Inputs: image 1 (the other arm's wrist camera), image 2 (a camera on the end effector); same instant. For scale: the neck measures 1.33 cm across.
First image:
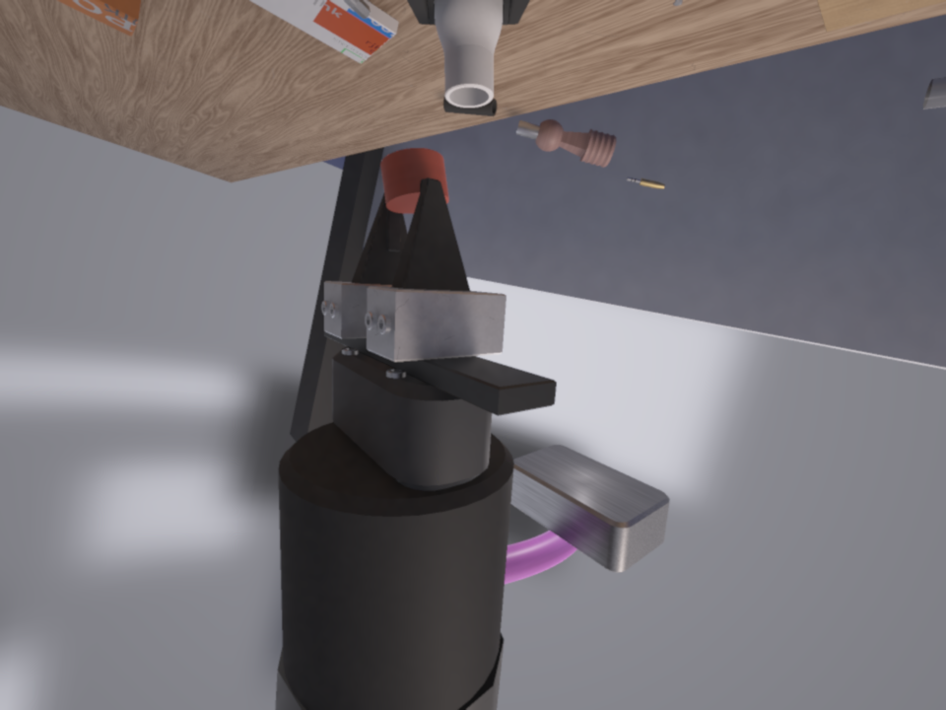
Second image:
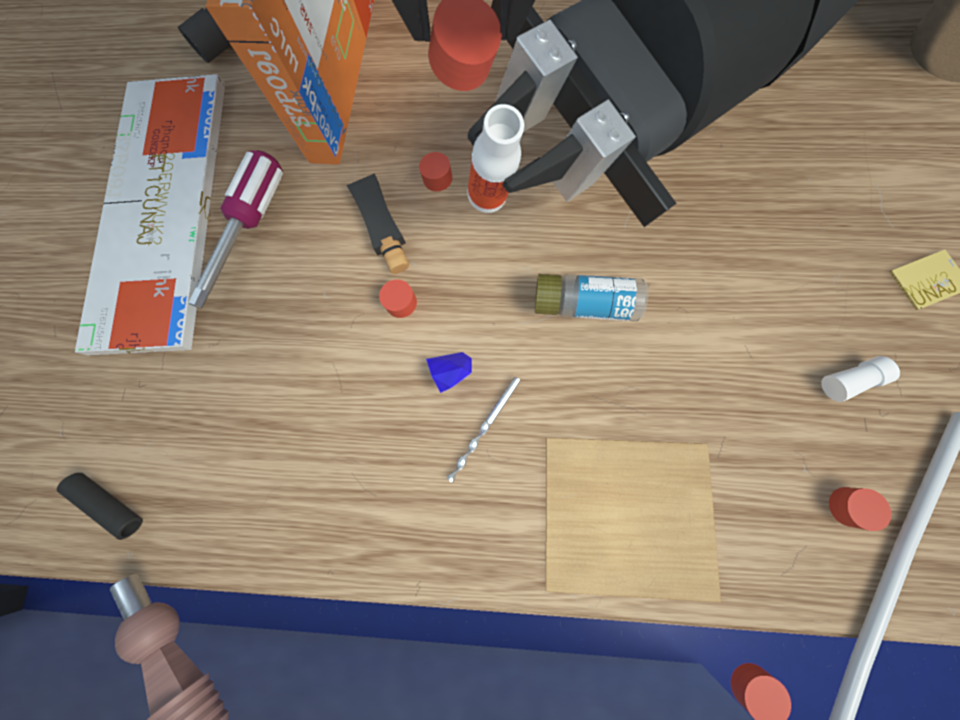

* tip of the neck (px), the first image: [469, 97]
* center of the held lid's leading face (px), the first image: [412, 161]
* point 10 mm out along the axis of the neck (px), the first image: [469, 135]
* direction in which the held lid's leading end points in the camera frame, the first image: [-0.13, -0.99, -0.05]
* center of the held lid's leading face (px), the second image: [459, 59]
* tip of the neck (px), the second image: [504, 123]
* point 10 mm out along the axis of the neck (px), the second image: [508, 104]
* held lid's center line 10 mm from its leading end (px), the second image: [466, 34]
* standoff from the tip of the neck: 14.8 mm
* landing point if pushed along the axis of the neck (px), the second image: [457, 92]
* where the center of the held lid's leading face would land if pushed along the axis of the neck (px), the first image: [411, 108]

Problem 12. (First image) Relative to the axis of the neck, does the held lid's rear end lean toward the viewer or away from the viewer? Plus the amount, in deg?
toward, 5 degrees

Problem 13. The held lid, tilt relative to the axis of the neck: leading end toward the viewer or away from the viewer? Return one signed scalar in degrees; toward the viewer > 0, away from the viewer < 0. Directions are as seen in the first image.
-5

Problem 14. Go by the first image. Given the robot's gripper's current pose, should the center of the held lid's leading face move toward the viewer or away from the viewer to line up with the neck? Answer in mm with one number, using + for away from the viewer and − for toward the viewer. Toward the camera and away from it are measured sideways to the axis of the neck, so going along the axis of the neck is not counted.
-7.6

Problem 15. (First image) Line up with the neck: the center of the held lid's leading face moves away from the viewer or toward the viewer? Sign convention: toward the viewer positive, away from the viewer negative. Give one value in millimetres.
7.6

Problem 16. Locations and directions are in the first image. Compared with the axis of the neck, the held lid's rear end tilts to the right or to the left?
right
